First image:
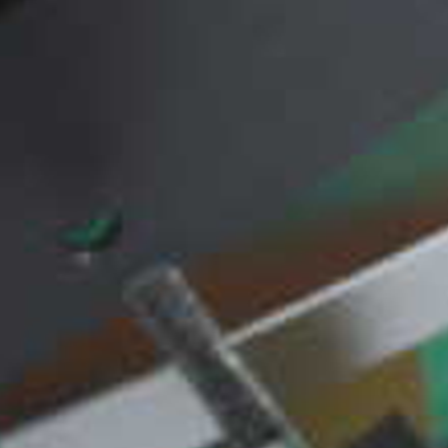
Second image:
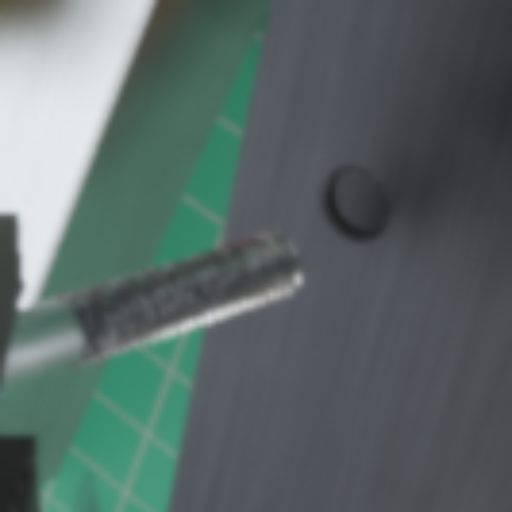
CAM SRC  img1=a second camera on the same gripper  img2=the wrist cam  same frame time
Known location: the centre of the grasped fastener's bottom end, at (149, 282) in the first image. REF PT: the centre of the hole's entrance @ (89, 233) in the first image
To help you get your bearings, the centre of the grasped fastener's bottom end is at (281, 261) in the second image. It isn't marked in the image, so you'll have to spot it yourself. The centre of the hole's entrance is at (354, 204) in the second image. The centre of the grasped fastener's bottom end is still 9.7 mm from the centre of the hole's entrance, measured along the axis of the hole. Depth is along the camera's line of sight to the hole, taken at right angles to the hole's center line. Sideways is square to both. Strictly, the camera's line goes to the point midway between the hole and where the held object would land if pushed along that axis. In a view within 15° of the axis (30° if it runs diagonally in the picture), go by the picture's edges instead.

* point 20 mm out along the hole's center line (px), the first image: (152, 361)
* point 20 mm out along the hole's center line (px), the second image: (235, 276)
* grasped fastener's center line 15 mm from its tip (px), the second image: (144, 306)
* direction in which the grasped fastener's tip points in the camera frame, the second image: [0.77, -0.21, 0.60]
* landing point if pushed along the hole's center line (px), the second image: (335, 228)
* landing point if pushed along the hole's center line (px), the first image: (119, 224)

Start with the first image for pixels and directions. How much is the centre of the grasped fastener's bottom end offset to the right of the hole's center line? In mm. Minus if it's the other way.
3

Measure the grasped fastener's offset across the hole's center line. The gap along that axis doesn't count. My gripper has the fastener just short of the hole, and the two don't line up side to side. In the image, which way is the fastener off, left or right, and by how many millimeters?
Right, 3 mm

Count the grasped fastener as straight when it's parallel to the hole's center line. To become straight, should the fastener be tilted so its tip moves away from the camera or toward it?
It should be tilted so its tip moves away from the camera.

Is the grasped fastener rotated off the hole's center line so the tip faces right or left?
left

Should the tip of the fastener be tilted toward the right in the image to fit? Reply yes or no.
yes
